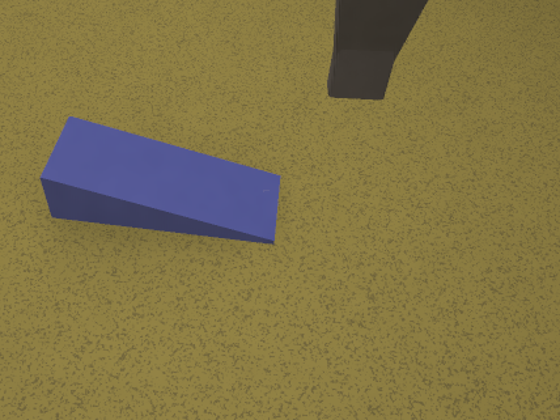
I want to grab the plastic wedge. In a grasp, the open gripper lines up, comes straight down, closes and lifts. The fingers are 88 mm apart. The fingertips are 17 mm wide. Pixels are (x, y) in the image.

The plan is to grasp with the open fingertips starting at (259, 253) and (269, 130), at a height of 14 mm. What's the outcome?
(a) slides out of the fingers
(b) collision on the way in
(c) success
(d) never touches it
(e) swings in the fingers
d
